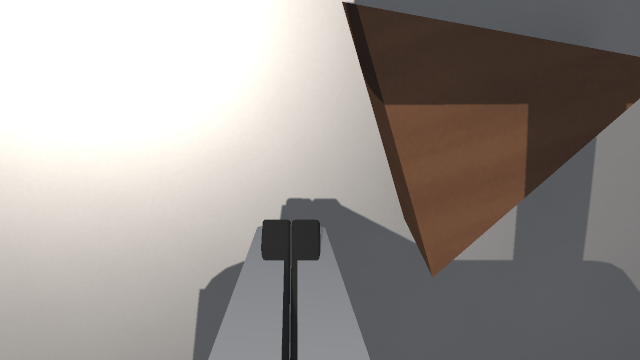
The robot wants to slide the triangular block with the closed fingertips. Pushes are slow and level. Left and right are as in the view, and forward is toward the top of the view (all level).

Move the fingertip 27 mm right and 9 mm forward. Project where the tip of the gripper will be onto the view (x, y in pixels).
(429, 189)

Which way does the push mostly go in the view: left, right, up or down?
right

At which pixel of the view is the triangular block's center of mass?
(465, 107)

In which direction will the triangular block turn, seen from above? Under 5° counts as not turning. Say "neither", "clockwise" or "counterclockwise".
counterclockwise

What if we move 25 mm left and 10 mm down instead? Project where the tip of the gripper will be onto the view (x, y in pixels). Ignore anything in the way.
(176, 215)
